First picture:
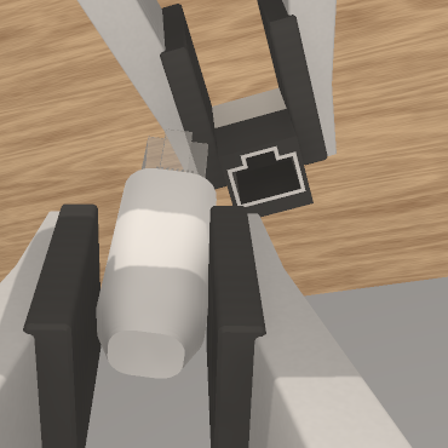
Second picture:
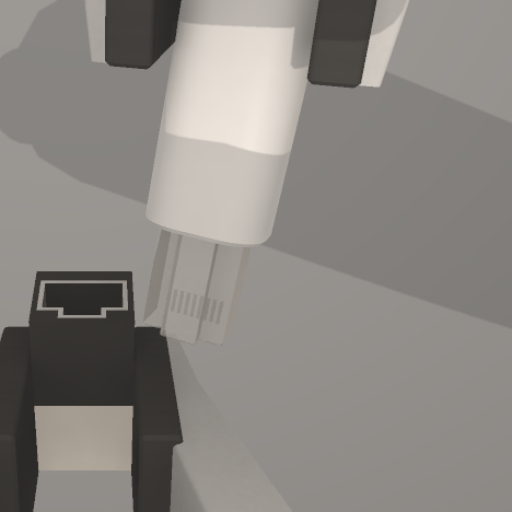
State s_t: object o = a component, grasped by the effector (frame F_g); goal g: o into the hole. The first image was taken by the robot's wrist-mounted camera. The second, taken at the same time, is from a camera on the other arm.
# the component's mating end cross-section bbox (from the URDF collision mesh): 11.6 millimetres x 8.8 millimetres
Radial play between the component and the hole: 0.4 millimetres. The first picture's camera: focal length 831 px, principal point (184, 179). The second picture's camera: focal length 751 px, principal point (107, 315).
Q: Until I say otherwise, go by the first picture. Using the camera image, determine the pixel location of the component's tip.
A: (176, 153)
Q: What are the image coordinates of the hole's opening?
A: (266, 180)
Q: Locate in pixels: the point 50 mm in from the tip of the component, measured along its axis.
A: (147, 345)
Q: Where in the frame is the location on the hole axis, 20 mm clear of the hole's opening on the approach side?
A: (278, 227)
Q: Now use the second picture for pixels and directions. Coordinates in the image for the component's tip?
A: (187, 327)
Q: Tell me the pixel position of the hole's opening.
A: (83, 295)
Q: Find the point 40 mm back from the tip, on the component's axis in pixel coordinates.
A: (247, 32)
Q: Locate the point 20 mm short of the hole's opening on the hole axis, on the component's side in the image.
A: (80, 174)
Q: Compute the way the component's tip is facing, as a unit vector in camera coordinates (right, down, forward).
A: [-0.14, 0.91, 0.38]
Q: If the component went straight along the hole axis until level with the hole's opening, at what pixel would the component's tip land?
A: (187, 334)
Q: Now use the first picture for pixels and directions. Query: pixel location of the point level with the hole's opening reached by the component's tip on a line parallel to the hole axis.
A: (176, 151)
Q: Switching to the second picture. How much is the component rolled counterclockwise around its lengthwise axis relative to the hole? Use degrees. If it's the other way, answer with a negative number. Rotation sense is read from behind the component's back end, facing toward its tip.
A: -22
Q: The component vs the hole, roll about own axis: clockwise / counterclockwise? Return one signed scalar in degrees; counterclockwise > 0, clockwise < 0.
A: -22
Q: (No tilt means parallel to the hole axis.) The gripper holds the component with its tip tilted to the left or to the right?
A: The tip is tilted to the left.
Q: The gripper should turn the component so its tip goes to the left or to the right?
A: So the tip goes to the right.
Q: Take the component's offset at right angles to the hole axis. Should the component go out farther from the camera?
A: Yes
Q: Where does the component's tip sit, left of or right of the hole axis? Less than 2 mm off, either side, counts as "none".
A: right
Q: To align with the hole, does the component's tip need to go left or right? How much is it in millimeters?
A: left, 15.7 mm
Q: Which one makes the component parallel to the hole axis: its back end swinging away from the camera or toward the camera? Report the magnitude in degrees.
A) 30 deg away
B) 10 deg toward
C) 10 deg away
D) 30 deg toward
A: B
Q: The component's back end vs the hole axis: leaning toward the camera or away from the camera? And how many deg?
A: away, 10 deg
